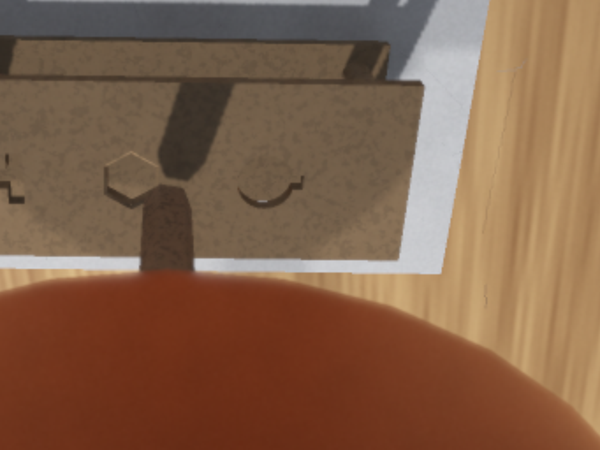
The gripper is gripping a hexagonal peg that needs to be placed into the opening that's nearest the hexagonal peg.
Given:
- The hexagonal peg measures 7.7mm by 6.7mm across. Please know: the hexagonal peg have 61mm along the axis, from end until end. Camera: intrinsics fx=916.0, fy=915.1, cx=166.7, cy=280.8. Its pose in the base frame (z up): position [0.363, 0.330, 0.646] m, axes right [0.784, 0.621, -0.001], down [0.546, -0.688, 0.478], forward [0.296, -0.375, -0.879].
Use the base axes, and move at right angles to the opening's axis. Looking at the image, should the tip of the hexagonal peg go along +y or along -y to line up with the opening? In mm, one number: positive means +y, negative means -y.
-1.4

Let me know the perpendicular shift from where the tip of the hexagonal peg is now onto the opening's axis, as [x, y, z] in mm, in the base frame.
[-6.3, -1.4, 0.0]
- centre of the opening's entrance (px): [131, 180]
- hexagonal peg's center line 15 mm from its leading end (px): [167, 247]

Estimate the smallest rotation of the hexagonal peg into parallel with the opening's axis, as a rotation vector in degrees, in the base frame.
[0, 0, 0]
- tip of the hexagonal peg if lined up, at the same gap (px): [130, 188]
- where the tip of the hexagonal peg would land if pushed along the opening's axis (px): [167, 197]

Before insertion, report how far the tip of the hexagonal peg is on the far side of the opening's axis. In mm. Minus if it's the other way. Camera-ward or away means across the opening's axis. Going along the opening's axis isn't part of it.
2.5
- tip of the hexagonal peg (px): [167, 204]

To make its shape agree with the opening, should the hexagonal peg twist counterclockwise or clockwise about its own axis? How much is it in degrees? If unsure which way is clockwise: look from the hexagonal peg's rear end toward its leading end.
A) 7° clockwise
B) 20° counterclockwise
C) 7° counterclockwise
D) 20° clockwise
D

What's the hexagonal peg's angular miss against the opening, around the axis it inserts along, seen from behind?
20 degrees counterclockwise
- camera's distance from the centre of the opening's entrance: 14.7 cm
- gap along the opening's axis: 3.0 mm

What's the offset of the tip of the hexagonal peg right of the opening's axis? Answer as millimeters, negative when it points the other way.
5.9

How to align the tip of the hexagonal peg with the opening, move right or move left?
left
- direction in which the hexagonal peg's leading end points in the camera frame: [0.00, -0.48, 0.88]
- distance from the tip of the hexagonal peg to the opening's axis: 6.4 mm
